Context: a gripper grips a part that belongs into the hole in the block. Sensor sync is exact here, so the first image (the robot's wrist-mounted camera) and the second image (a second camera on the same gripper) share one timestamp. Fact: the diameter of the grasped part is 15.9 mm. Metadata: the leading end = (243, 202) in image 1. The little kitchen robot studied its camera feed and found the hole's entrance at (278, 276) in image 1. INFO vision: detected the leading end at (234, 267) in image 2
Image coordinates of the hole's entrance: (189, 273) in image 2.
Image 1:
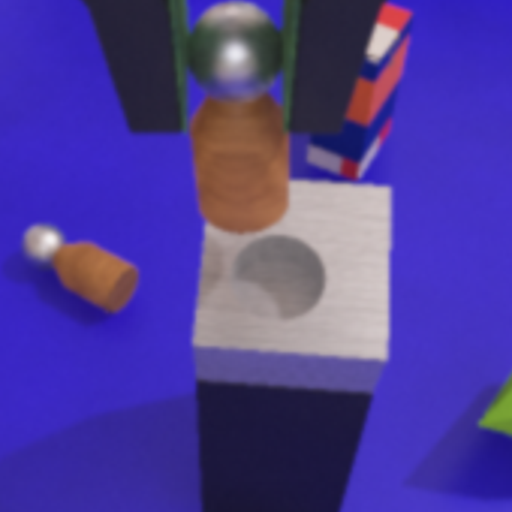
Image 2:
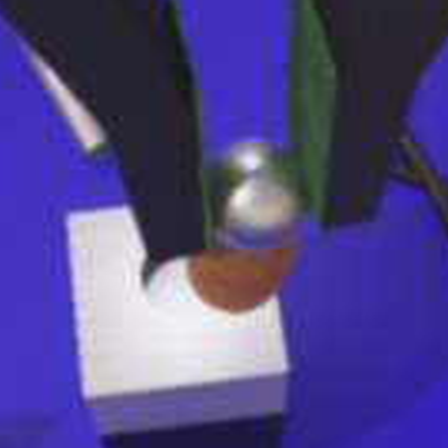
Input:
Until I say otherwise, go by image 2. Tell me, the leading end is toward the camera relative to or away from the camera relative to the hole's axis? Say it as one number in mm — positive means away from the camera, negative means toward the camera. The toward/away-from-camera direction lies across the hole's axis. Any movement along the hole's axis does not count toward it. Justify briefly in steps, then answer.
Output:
Image 2: leading end at (234, 267), hole at (189, 273)
Image 1: leading end at (243, 202), hole at (278, 276)
Let g be the gap along the axis, d the offset away from image 2's camera, and s the offset to the right in image 2
s ≈ 7.5 mm
In image 2 it looks 0.3 mm out along the axis: 0.49 g + 0.87 d - 0.04 s = 0.3
In image 1 it looks 12.4 mm out along the axis: 0.44 g - 0.9 d + 0.04 s = 12.4
Solving: g = 13.4 mm, d = -6.9 mm
Final answer: -6.9

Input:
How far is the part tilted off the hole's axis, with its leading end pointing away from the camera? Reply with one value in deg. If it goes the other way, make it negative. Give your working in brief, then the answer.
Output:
If it were straight, the part would be seen about 30° from end-on
It's seen about 18° from end-on
Its tail end leans 30 - 18 = 12° toward the camera, so its leading end points away from the camera
Final answer: 12

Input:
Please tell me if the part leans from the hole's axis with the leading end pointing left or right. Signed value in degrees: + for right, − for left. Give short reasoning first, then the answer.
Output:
Leading end at (234, 267)
30 mm back along its center line: (253, 197)
If it were straight, that would be at (231, 152)
The difference has a component of 18.4 px right
At about 7.58 px/mm, that's 18.4 / 7.58 = 2.4 mm
Its tail end leans asin(2.4 / 30) = 5° that way, so its leading end points left
Final answer: -5

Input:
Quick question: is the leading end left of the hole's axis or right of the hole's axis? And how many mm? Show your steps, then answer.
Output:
Leading end at (234, 267), hole at (189, 273)
Gap along the axis ≈ 13.3 mm
Pushed straight in, it lands at (234, 306)
Its miss has a component of 42.8 px right
Scale that way ≈ 5.7 px/mm
Offset = 42.8 / 5.7 = 7.5 mm
Final answer: Right, 7.5 mm

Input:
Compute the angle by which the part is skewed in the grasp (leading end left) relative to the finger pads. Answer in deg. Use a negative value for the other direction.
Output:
3
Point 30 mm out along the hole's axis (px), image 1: (286, 190)
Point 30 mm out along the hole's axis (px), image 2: (179, 171)
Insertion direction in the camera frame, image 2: [-0.01, 0.32, 0.95]
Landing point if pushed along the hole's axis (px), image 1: (243, 238)

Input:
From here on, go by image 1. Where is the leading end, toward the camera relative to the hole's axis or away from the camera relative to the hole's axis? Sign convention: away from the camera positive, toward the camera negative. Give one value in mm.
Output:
7.6

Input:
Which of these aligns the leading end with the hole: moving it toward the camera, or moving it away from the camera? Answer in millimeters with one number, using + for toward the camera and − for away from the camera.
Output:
7.6

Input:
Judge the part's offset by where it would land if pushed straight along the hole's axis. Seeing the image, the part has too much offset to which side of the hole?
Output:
The left

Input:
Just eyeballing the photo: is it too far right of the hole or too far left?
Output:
It's too far left.
